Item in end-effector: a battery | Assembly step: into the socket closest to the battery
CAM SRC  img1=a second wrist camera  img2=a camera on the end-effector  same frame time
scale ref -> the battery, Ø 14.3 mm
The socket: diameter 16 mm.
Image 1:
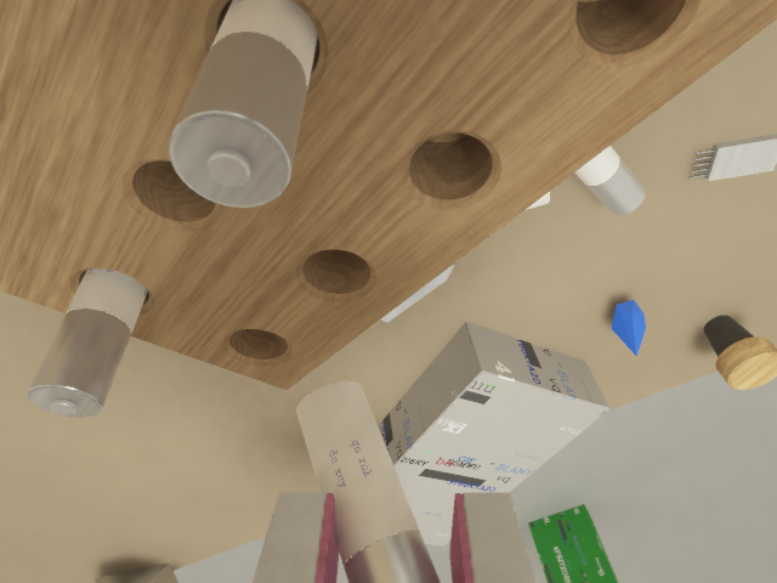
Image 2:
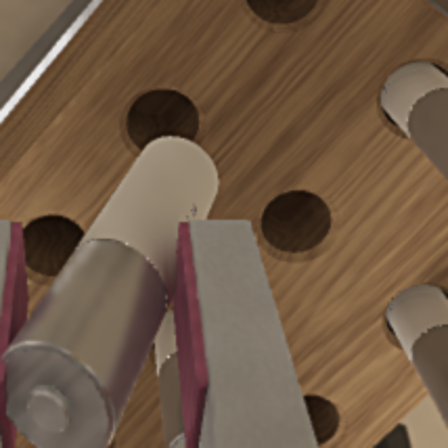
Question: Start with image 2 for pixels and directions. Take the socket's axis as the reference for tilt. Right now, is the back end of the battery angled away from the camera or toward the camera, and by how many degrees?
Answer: Toward the camera, 5 degrees
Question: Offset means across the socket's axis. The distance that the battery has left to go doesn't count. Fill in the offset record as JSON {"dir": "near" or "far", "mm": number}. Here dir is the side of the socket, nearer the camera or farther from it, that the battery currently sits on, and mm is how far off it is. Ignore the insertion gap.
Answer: {"dir": "near", "mm": 6}
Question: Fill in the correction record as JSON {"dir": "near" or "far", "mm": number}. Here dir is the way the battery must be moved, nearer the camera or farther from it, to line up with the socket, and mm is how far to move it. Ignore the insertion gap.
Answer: {"dir": "far", "mm": 6}
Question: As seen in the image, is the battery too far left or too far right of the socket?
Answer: Too far right
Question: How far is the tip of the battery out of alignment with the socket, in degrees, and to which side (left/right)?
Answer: 21 degrees, right
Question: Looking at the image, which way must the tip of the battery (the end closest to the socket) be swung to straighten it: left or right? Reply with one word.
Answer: left
